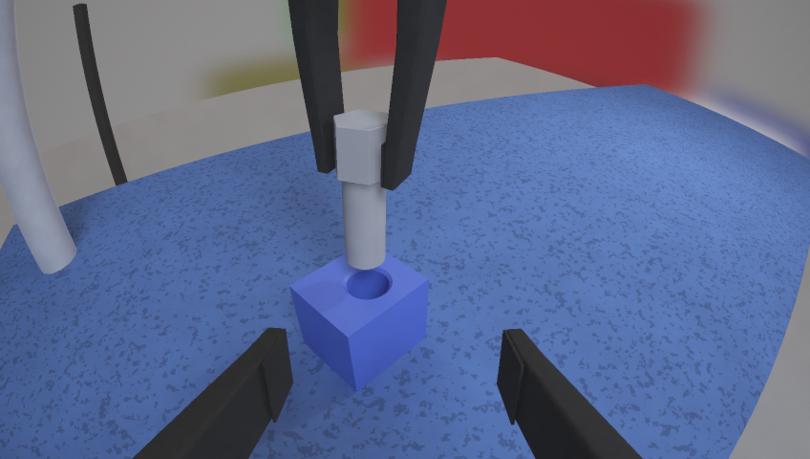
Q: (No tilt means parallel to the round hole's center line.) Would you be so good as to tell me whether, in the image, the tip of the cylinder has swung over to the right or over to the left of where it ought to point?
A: It has swung 2.2° over to the left.
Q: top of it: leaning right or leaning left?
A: right
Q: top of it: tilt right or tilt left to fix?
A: left
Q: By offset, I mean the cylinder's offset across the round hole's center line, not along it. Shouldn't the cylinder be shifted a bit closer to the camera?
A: Yes
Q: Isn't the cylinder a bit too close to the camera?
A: No
